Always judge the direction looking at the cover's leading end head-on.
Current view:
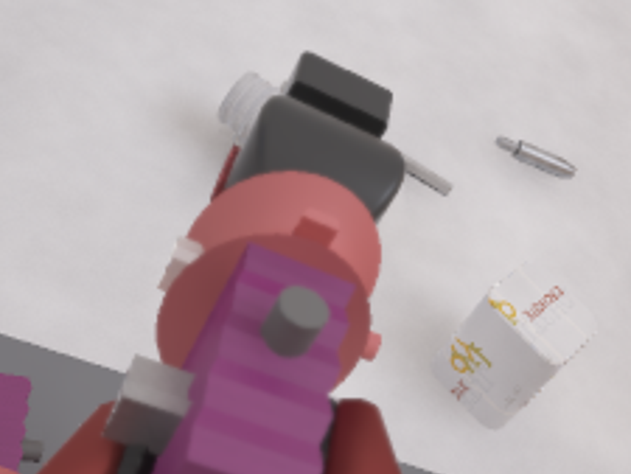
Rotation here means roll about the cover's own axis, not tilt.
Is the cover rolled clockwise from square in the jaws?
No
